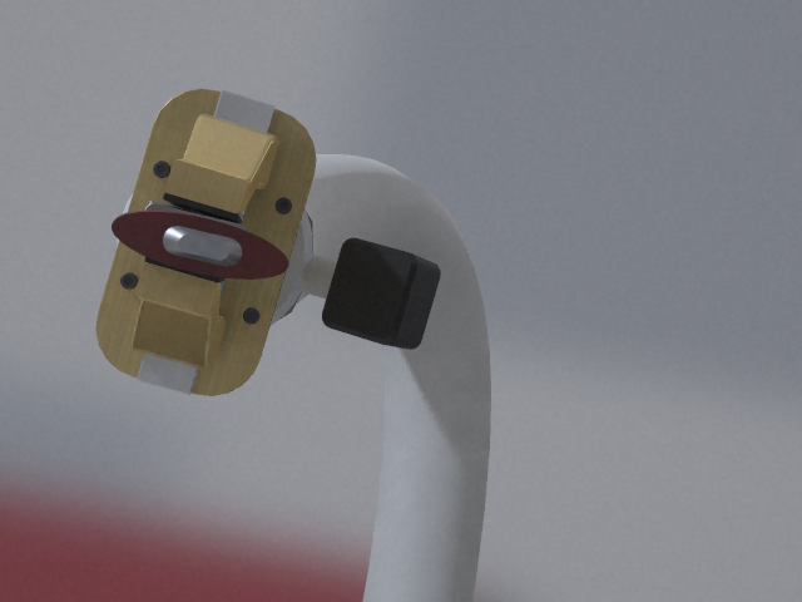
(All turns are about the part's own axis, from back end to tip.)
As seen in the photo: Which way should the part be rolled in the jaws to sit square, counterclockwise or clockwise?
Clockwise

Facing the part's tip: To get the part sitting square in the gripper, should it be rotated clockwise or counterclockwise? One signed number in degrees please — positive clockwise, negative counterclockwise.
3

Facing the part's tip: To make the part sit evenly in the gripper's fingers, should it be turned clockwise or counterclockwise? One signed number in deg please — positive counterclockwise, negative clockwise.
-3
